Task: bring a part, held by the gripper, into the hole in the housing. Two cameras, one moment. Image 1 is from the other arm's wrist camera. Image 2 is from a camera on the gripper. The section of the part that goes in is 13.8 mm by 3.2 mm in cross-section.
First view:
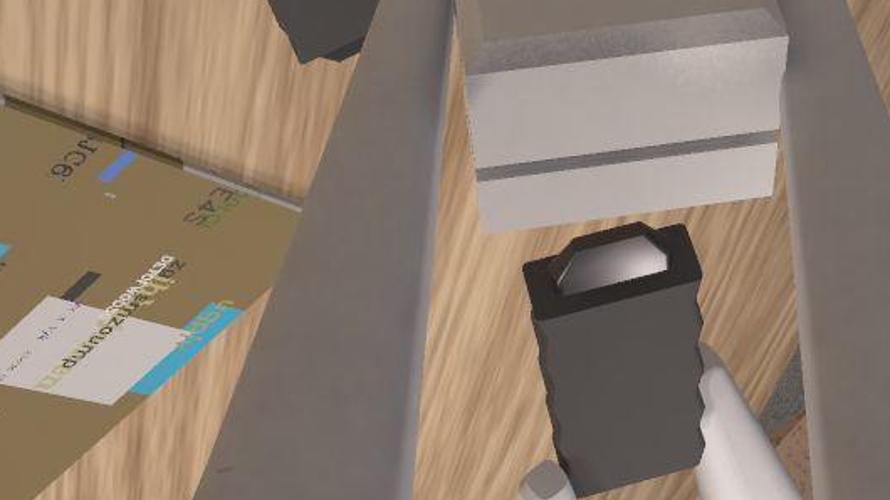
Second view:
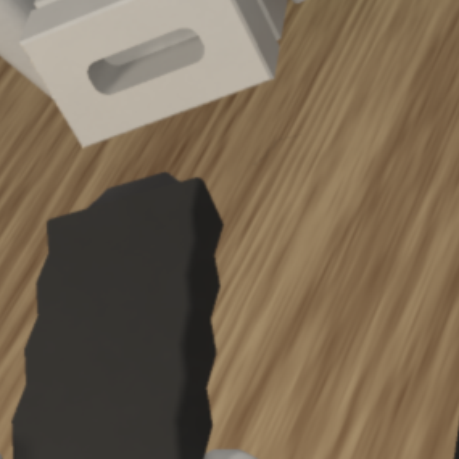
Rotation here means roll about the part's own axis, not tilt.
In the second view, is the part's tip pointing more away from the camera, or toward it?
away

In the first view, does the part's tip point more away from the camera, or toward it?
toward

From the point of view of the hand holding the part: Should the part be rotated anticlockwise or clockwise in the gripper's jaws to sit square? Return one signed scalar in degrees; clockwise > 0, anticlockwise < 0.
23

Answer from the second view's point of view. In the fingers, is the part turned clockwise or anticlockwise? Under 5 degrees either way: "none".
anticlockwise

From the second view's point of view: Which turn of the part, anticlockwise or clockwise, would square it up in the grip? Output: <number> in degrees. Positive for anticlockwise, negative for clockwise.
-23
